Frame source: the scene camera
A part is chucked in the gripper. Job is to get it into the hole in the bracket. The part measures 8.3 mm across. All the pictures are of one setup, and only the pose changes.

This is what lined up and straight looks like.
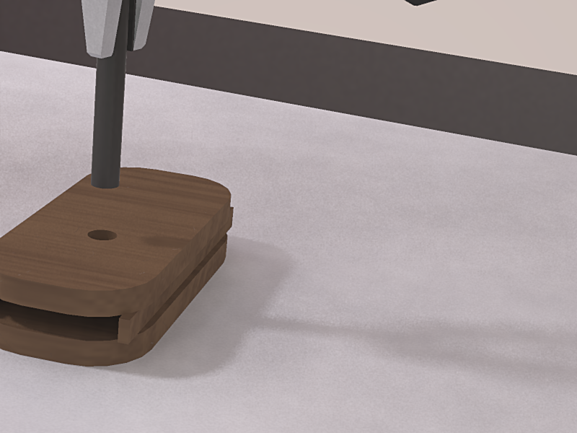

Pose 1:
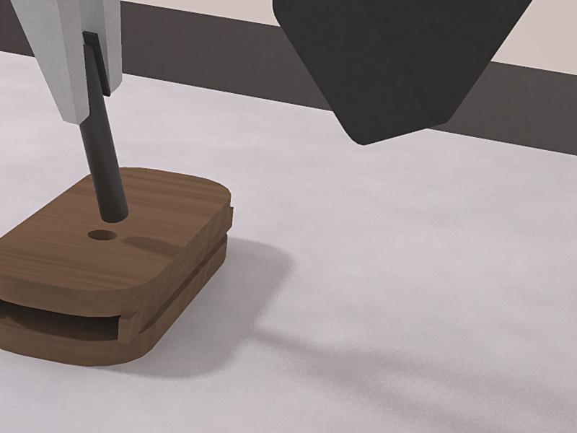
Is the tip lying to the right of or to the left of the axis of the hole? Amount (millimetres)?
right, 3.3 mm

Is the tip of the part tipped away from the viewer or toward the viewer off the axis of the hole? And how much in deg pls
away, 19°
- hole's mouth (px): [102, 235]
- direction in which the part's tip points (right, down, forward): [0.09, 0.77, 0.64]

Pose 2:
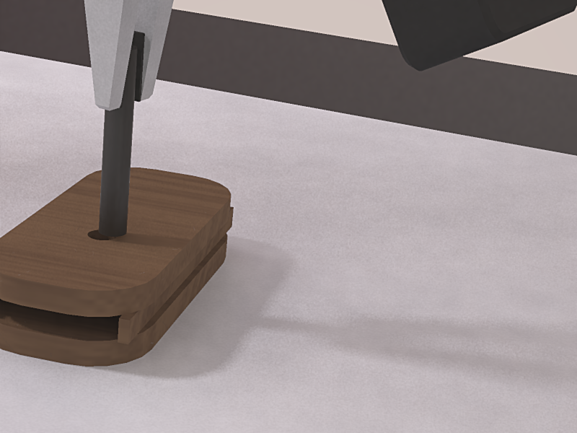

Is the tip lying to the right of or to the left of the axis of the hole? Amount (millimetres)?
right, 2.9 mm

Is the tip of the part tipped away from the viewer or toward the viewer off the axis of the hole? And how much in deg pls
0°
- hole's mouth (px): [102, 235]
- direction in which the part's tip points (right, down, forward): [-0.10, 0.94, 0.33]

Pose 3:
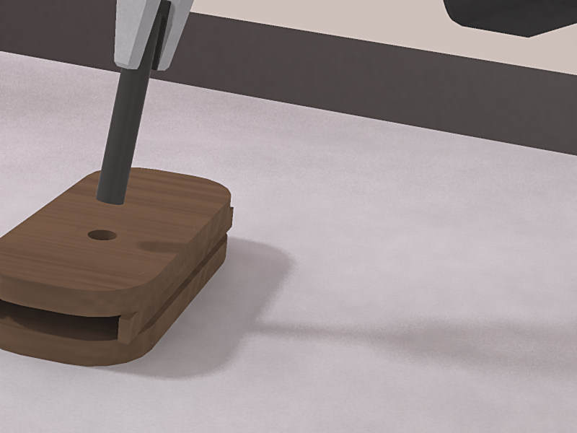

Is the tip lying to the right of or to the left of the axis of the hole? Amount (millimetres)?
right, 1.5 mm

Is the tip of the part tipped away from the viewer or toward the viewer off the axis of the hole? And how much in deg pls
toward, 7°
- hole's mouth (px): [102, 235]
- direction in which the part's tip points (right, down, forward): [-0.22, 0.96, 0.19]

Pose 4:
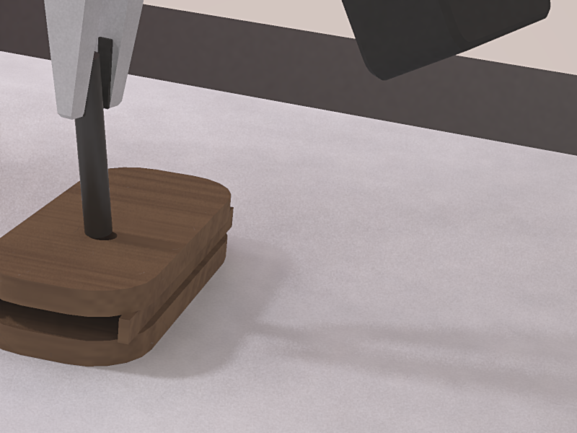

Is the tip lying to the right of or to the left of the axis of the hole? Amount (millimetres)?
left, 1.2 mm

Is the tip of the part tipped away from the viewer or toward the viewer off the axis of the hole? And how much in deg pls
away, 9°
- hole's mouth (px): [102, 235]
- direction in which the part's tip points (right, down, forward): [0.00, 0.87, 0.49]

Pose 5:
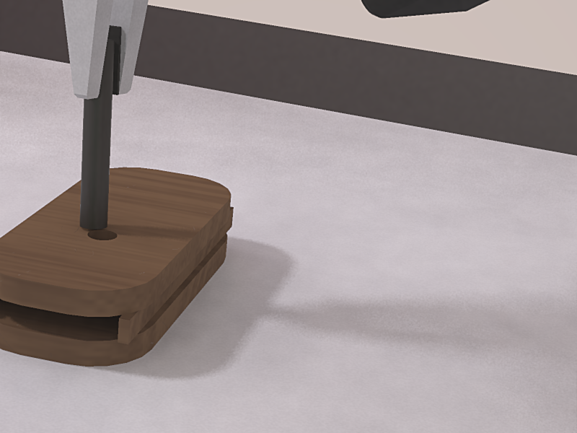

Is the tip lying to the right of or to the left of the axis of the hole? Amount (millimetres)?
left, 2.7 mm

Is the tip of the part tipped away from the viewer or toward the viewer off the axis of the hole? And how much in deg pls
toward, 6°
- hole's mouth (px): [102, 235]
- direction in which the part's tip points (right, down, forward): [-0.07, 0.97, 0.23]

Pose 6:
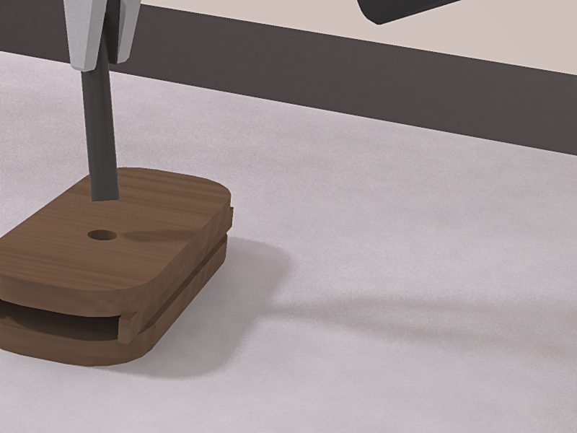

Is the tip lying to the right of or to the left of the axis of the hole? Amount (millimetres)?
right, 0.4 mm

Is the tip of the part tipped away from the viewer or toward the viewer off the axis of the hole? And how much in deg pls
toward, 20°
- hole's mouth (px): [102, 235]
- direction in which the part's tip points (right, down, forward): [0.08, 1.00, 0.01]

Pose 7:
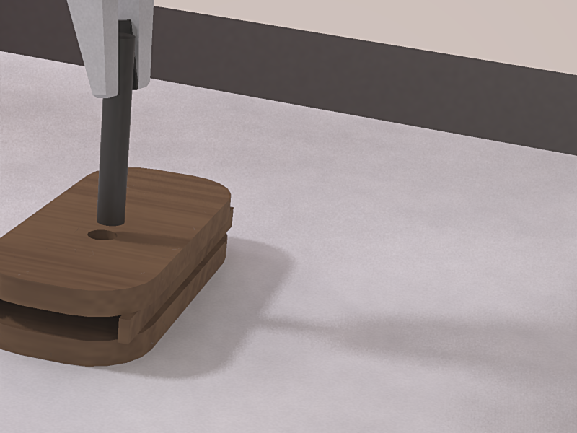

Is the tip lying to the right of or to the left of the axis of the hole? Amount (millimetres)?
right, 2.2 mm

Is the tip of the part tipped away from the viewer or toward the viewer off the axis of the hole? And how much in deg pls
0°
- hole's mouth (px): [102, 235]
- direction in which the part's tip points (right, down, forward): [-0.10, 0.94, 0.33]
